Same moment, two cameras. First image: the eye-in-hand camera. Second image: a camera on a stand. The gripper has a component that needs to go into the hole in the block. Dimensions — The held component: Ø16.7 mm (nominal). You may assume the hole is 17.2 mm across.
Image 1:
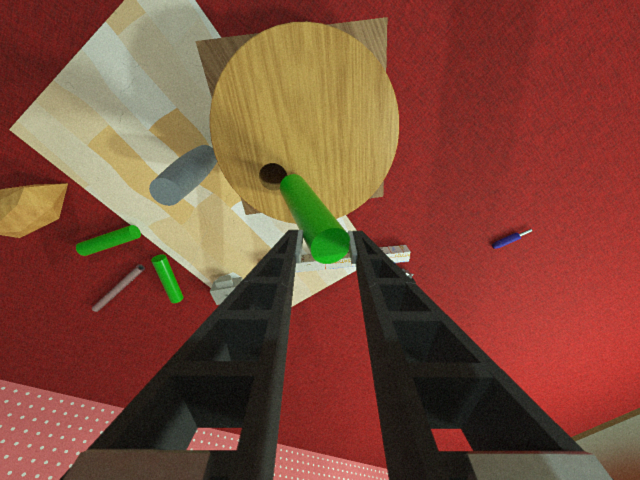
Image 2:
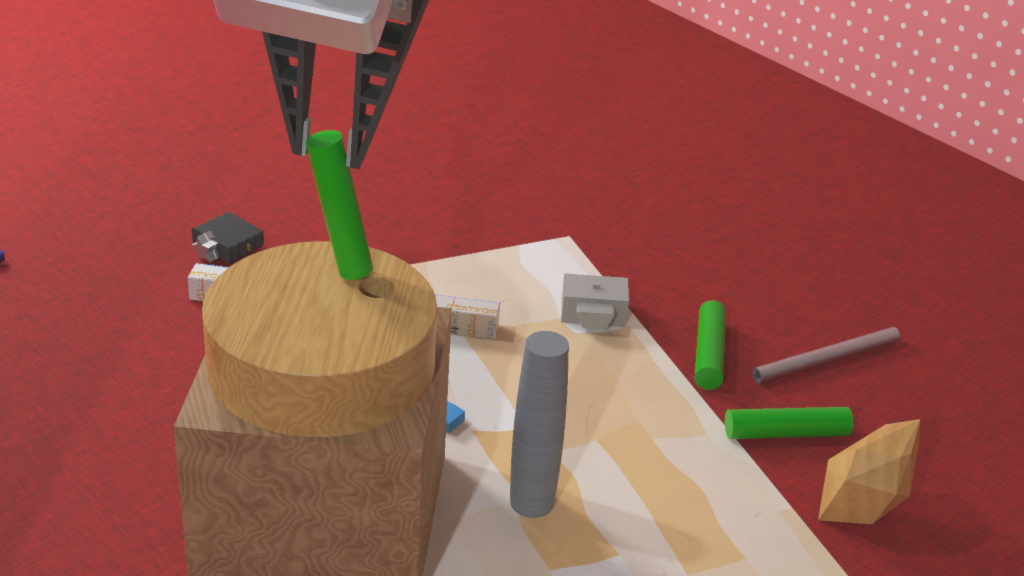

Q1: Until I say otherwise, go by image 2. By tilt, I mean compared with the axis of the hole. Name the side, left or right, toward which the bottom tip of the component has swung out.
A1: right
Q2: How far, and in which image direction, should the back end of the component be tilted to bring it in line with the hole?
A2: 12° to the right
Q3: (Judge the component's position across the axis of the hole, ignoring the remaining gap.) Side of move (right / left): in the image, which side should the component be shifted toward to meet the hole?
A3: Right
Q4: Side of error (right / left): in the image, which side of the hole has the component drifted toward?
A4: Left
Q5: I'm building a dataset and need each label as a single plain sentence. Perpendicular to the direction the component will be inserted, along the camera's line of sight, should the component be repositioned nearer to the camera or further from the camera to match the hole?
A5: It should be repositioned nearer to the camera.
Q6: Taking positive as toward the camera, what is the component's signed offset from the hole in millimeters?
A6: -8.6 mm
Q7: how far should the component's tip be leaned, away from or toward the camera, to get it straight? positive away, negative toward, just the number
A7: +3°
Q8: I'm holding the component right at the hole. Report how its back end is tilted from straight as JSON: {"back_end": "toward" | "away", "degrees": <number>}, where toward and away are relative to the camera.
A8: {"back_end": "away", "degrees": 3}
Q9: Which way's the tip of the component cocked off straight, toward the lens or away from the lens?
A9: Toward
